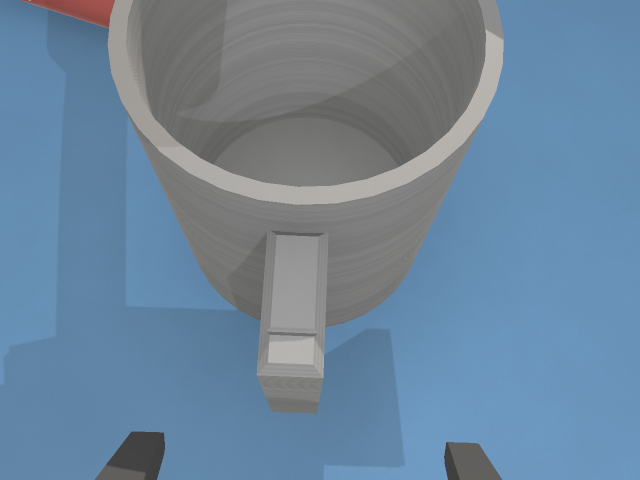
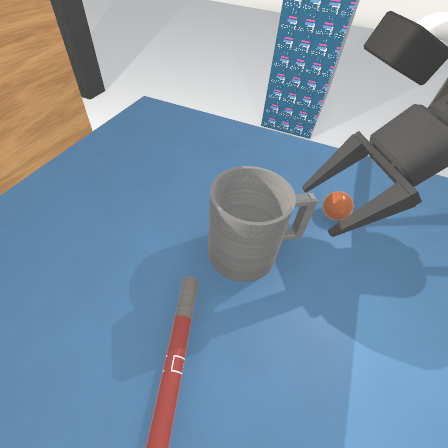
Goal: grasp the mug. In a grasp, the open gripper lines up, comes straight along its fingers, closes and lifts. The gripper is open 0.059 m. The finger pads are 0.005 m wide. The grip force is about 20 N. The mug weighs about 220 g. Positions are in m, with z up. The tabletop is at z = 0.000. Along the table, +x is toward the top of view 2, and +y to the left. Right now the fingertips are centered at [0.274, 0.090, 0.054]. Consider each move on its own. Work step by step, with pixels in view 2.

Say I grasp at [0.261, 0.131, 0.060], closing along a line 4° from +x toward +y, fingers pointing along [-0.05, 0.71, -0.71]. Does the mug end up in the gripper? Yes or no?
Open fingertips: [275, 193] and [287, 236]
Their height above the table: 0.060 m
Way in: clear.
The fingers overlap it by 0.030 m from their tips.
Width at the pads: 0.011 m
Once gripped, the pads press on it head-on.
Weight: about 220 g
Center of mass: [251, 229]
The pads can hold that.
Answer: Yes

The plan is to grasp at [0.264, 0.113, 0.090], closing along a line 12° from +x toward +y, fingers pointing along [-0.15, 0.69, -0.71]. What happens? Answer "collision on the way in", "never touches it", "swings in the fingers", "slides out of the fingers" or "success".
Open fingertips: [294, 171] and [319, 213]
Their height above the table: 0.090 m
Way in: clear.
Between the pads: nothing. They close 0.011 m short of it.
Answer: never touches it

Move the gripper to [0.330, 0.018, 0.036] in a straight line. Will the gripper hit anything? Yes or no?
Path of the gripper's tip: [315, 210] to [357, 190]
Height above the table: 0.054 m to 0.036 m
Nothing is in the way.
Answer: No

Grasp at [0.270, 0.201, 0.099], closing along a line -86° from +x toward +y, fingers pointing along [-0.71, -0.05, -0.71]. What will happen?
Open fingertips: [180, 174] and [245, 174]
Their height above the table: 0.099 m
Way in: clear.
Between the pads: nothing. They close 0.007 m to the side of it.
Answer: The fingers miss it, and close on air.
